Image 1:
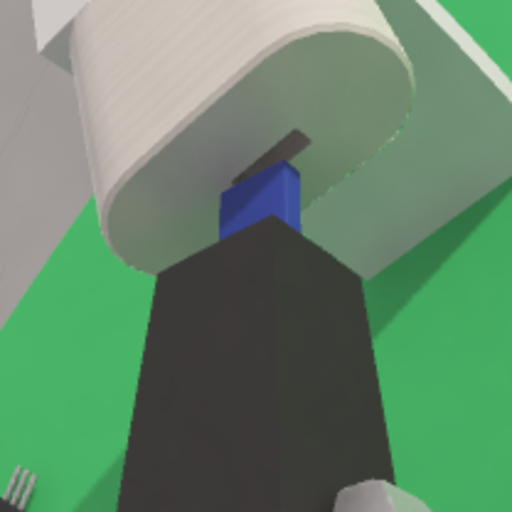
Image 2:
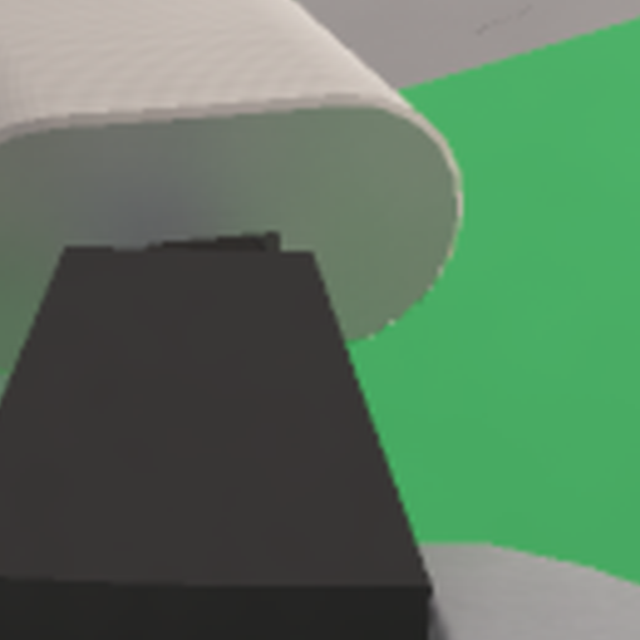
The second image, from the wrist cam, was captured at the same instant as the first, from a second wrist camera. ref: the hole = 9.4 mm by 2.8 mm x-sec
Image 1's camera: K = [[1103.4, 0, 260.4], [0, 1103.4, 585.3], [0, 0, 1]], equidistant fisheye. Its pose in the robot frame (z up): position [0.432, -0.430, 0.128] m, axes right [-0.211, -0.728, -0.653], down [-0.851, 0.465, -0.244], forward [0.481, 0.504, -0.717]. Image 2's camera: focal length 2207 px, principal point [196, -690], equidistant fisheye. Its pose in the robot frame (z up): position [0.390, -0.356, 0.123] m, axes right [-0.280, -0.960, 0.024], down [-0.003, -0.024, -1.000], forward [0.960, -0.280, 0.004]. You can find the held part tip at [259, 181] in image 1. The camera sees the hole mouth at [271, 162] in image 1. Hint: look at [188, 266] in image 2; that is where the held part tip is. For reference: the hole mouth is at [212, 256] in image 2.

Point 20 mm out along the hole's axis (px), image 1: [318, 293]
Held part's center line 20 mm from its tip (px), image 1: [259, 345]
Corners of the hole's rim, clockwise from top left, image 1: [229, 182], [296, 127], [313, 141], [247, 195]
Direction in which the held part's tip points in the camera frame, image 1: [0.00, -0.95, 0.31]
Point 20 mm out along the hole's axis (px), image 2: [310, 388]
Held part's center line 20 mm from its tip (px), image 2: [184, 410]
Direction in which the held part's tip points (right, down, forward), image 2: [0.01, -0.01, 1.00]
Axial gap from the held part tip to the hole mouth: 0.1 cm
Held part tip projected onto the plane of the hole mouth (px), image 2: [182, 258]
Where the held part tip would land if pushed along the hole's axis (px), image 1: [256, 173]
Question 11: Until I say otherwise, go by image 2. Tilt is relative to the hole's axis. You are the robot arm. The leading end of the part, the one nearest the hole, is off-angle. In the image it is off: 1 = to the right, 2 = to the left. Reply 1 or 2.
1
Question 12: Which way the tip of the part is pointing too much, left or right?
It points too much to the right.
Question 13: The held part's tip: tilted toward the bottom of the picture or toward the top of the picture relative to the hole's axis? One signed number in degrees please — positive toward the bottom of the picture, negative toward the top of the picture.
0
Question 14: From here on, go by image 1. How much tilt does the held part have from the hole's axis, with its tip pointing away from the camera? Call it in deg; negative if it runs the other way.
-8
